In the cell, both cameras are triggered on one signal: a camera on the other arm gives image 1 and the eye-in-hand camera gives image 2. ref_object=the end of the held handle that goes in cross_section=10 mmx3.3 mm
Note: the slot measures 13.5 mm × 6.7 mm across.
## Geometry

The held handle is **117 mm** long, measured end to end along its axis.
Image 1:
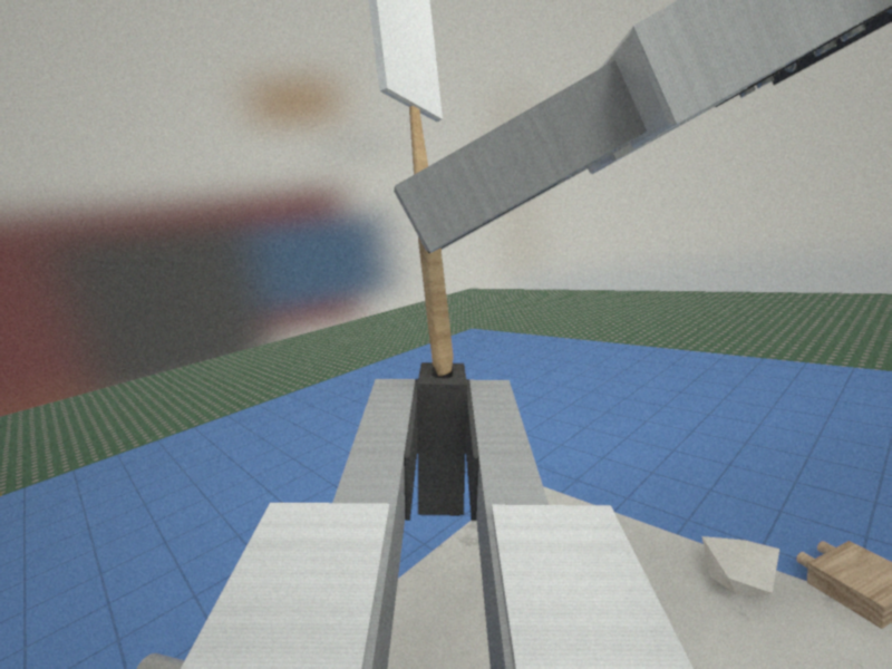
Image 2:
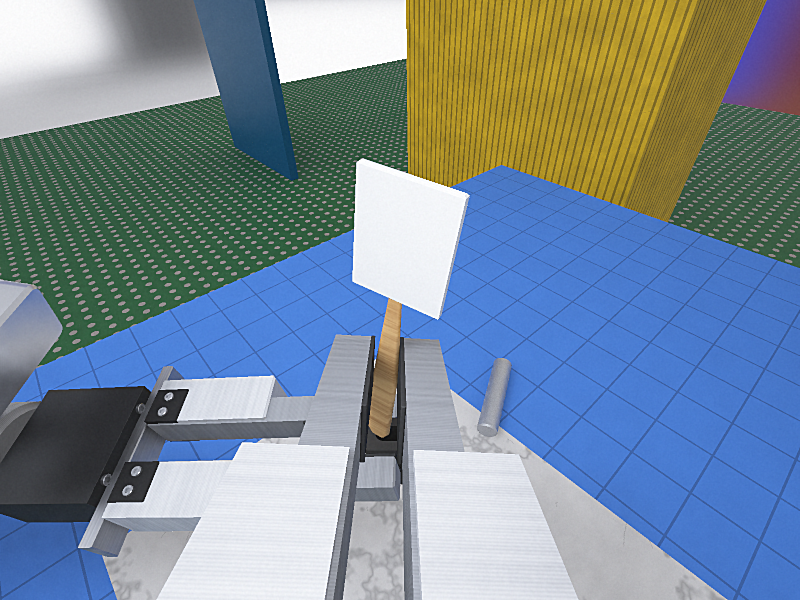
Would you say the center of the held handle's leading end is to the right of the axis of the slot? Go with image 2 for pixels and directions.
no

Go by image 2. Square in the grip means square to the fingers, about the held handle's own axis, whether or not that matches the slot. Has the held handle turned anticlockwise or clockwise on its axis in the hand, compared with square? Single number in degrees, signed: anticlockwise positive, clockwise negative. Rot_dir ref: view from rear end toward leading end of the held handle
-28

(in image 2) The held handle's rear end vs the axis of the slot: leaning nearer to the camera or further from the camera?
further

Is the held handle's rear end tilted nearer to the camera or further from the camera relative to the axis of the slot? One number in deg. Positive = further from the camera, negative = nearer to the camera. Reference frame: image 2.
6

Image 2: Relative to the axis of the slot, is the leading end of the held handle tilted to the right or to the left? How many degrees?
8 degrees left

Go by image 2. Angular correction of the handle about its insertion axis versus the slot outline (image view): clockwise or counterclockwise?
counterclockwise

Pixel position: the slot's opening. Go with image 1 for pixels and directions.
(442, 371)

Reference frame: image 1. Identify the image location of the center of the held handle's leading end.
(444, 373)

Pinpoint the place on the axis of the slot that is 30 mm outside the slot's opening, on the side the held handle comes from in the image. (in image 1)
(443, 276)

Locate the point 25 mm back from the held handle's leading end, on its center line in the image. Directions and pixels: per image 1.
(435, 290)

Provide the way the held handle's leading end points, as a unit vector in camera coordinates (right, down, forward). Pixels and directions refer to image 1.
[0.11, 0.99, 0.11]

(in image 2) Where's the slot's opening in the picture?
(390, 433)

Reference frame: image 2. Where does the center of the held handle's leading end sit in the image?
(378, 433)

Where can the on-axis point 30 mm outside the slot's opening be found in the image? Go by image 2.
(388, 400)

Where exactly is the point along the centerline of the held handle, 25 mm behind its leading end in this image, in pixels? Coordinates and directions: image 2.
(382, 399)

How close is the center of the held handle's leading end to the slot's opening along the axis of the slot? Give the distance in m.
0.0014 m

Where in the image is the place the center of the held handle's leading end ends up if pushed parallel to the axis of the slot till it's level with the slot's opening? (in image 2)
(378, 434)

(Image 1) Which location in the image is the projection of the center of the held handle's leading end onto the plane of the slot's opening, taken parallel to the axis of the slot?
(444, 377)

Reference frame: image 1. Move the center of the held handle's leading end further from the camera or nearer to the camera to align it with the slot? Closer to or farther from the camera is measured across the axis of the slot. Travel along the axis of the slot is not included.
further

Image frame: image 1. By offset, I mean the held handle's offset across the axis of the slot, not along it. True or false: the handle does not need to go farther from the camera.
False

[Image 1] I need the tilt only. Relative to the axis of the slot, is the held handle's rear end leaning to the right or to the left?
left

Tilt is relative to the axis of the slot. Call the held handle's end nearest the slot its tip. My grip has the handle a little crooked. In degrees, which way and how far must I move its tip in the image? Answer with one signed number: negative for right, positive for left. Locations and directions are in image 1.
7°
